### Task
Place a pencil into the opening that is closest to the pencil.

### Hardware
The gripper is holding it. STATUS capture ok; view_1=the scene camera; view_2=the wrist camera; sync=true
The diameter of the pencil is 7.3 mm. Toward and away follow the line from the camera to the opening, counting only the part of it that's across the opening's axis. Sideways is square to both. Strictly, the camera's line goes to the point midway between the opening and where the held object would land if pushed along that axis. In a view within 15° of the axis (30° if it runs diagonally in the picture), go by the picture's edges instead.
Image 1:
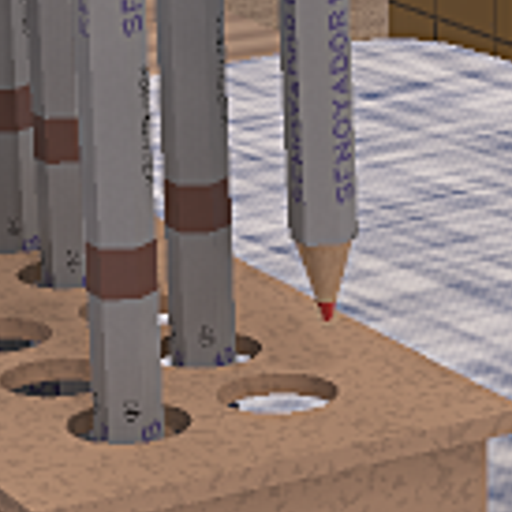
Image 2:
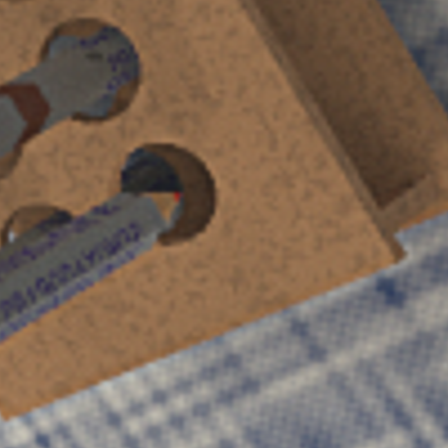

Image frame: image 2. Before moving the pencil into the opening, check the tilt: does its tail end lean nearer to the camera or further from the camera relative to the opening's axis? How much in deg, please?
0°
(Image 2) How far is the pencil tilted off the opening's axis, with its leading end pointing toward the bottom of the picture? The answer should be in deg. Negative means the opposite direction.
1
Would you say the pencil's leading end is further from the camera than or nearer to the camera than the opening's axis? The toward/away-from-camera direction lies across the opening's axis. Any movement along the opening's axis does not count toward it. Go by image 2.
nearer
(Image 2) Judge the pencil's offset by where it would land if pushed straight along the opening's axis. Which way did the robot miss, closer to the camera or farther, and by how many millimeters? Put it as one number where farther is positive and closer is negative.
-6 mm
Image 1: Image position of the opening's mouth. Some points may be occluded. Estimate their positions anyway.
(277, 392)
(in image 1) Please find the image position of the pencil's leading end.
(327, 320)
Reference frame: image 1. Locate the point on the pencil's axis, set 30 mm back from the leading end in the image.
(315, 42)
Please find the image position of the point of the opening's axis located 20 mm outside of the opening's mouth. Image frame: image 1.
(271, 210)
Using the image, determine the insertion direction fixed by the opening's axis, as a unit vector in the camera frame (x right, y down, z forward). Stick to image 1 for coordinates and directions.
[0.02, 0.95, 0.31]
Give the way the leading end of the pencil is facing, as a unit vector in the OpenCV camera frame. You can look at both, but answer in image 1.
[0.04, 0.95, 0.30]
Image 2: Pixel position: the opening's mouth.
(162, 194)
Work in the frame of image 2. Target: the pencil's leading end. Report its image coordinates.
(177, 195)
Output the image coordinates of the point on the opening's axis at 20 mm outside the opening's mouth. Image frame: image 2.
(72, 253)
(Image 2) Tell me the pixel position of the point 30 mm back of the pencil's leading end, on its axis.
(30, 283)
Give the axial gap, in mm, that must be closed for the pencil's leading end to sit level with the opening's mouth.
7 mm
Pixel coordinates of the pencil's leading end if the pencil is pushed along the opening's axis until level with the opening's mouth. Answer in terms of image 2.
(207, 174)
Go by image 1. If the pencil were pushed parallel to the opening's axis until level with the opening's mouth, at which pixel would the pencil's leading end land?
(329, 383)
